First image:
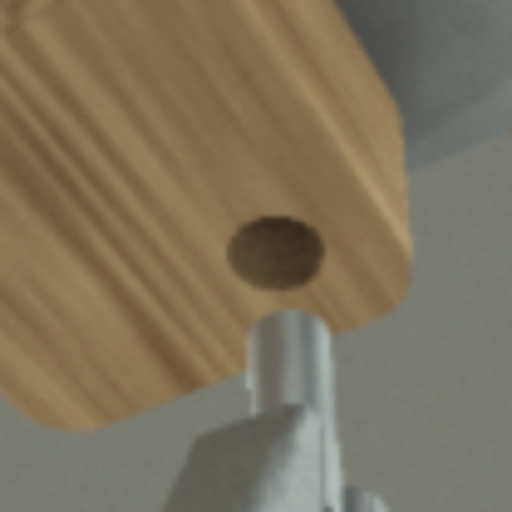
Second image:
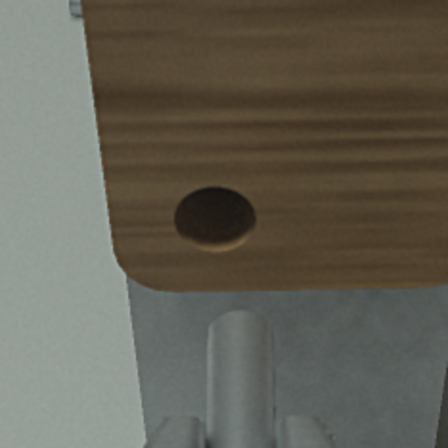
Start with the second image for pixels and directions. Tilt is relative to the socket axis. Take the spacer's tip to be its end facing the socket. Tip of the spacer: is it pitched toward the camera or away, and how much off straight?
Toward, 3°
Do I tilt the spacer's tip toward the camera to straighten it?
No.
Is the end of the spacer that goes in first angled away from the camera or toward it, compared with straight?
toward
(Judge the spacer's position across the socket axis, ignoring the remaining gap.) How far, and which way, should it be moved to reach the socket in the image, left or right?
3.1 mm left
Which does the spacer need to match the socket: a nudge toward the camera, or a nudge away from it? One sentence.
It needs a nudge toward the camera.
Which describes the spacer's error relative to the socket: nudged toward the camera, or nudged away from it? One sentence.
It's nudged away from the camera.
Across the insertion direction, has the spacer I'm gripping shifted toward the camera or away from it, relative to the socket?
It has shifted away from the camera.
